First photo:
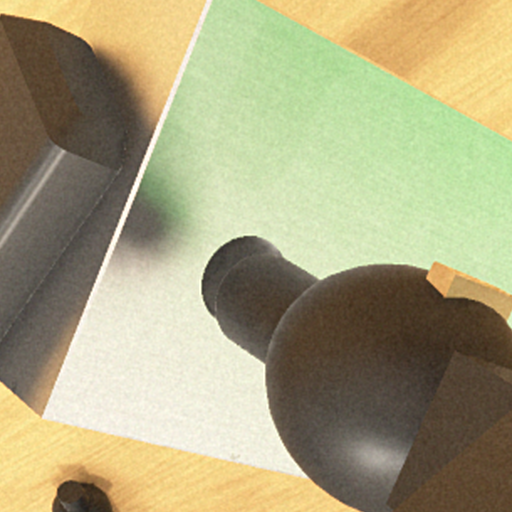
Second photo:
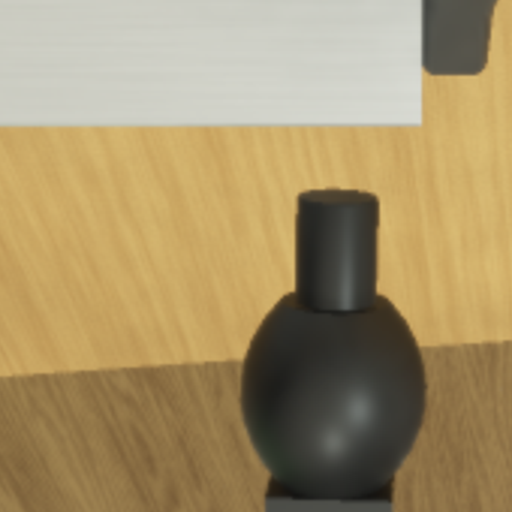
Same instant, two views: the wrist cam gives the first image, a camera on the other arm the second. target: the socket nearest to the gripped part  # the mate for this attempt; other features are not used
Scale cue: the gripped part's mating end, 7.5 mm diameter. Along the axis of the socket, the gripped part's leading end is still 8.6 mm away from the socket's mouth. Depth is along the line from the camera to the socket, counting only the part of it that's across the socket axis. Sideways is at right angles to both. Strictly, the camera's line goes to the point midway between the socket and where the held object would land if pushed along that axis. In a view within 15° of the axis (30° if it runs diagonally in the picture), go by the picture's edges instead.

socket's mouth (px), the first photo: [245, 282]
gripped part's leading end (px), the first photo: [257, 299]
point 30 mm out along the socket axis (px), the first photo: [467, 422]
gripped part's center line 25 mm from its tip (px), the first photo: [463, 432]
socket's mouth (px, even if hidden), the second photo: [287, 101]
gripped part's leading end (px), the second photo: [337, 196]
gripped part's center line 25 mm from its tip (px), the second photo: [332, 459]
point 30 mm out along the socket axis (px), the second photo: [293, 422]
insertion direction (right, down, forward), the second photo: [0.00, -0.97, -0.25]
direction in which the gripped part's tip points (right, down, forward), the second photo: [0.03, -0.97, -0.24]
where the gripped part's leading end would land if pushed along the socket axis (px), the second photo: [336, 100]
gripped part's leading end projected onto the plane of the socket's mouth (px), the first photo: [201, 263]
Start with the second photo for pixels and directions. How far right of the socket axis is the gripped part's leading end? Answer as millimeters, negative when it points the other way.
4
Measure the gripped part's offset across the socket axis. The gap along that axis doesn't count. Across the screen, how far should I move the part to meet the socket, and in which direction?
4 mm to the left
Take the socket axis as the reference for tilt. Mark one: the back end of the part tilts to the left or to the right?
left
